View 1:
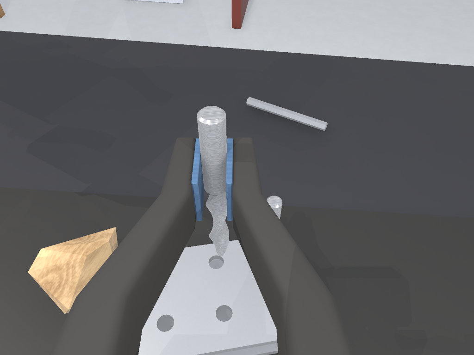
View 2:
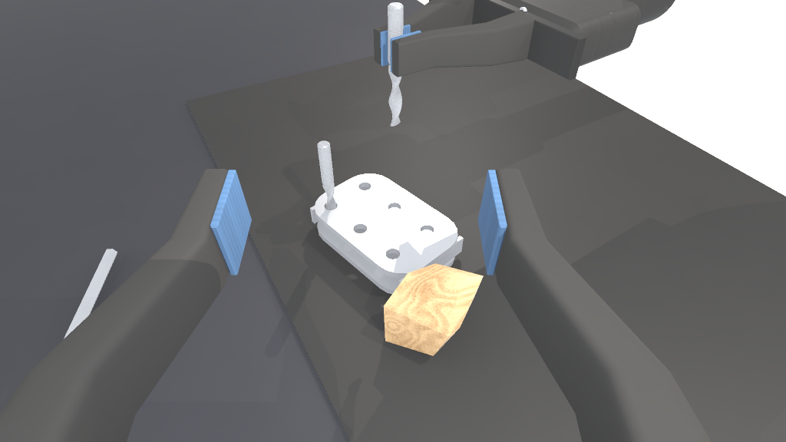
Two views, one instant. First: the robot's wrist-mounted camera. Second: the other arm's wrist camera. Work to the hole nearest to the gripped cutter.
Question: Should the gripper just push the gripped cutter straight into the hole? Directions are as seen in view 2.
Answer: Yes. It's lined up and straight, so guide it straight in.
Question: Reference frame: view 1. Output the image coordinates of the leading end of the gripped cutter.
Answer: (219, 247)
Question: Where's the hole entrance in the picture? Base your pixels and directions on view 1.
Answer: (224, 313)
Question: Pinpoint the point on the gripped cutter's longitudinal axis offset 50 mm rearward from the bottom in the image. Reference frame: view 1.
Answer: (214, 159)
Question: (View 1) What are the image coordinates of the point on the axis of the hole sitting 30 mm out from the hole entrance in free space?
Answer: (222, 287)
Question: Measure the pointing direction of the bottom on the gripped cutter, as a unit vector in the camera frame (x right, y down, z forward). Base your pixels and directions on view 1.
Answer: [0.00, 0.67, 0.74]
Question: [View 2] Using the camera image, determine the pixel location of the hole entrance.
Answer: (394, 206)
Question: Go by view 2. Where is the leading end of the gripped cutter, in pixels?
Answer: (395, 123)
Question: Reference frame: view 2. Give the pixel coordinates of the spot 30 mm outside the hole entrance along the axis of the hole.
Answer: (394, 171)
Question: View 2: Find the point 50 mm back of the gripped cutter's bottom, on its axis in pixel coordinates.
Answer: (395, 39)
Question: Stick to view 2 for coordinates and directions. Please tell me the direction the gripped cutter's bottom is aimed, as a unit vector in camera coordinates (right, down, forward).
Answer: [0.00, 0.73, 0.69]
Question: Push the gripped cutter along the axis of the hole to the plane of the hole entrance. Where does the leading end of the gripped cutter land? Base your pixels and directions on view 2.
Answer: (395, 207)
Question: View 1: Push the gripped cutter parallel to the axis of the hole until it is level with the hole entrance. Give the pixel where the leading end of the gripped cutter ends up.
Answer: (223, 313)
